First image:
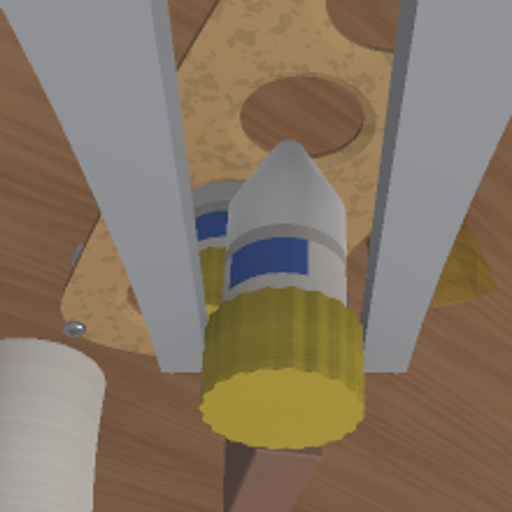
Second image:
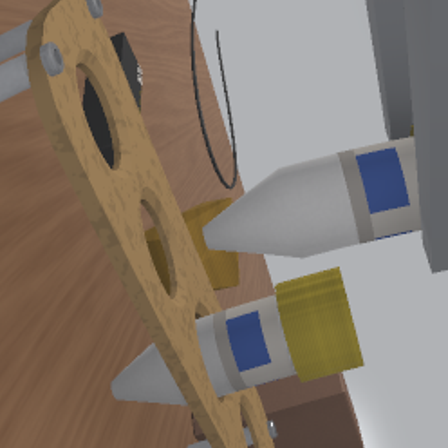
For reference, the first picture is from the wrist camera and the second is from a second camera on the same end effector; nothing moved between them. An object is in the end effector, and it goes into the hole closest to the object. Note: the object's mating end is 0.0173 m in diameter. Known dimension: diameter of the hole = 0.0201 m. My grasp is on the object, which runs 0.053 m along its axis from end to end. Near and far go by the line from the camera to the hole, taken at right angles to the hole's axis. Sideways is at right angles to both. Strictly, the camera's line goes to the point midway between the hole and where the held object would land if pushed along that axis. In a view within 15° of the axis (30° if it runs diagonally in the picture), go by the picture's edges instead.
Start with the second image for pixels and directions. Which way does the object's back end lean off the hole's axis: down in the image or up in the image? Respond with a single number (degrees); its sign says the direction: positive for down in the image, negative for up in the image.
0
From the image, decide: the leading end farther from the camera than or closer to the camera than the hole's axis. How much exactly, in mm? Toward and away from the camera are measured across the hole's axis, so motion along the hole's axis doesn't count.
2.1 mm closer
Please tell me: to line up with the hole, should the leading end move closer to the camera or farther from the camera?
Farther
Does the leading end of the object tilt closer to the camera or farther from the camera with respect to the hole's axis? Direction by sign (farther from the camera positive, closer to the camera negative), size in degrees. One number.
1
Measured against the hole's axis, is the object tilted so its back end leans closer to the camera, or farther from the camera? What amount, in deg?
1° closer
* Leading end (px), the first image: x=288, y=149
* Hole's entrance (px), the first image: x=301, y=123
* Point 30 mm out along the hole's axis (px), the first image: x=302, y=248
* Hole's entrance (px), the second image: x=164, y=246
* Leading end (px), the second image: x=206, y=238
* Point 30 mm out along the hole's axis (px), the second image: x=324, y=197
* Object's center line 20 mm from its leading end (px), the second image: x=315, y=206
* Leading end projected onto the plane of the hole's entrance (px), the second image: x=163, y=253
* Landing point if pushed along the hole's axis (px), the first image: x=289, y=118
